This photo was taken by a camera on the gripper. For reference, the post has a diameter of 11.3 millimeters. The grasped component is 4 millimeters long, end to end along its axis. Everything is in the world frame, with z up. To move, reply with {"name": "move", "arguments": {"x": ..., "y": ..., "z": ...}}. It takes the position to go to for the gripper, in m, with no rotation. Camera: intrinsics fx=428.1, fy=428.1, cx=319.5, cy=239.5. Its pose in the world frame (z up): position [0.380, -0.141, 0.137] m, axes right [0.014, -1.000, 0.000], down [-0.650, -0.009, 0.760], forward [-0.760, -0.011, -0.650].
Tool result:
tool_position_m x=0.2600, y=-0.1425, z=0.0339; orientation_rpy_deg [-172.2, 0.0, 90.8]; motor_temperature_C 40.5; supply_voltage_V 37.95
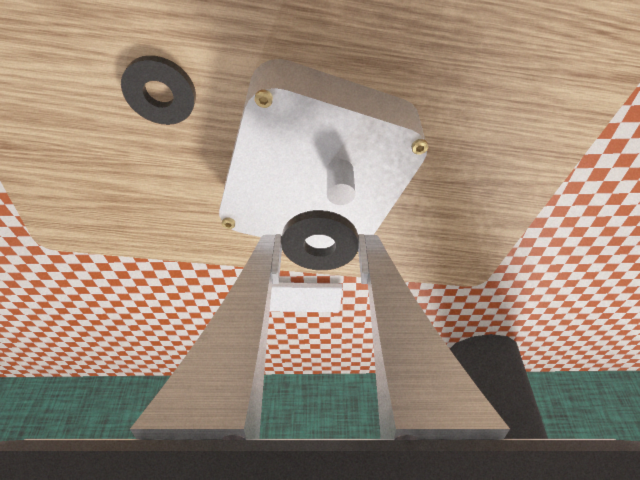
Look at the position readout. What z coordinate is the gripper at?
0.0339 m

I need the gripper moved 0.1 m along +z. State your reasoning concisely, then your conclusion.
Now at x=0.2600, y=-0.1425, z=0.0339
Move by x=0.0000, y=0.0000, z=0.1000
x: 0.2600 + 0.0000 = 0.2600
y: -0.1425 + 0.0000 = -0.1425
z: 0.0339 + 0.1000 = 0.1339
Answer: {"name": "move", "arguments": {"x": 0.2600, "y": -0.1425, "z": 0.1339}}

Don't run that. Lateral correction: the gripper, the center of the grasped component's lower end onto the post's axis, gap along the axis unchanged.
{"name": "move", "arguments": {"x": 0.2631, "y": -0.1507, "z": 0.0339}}
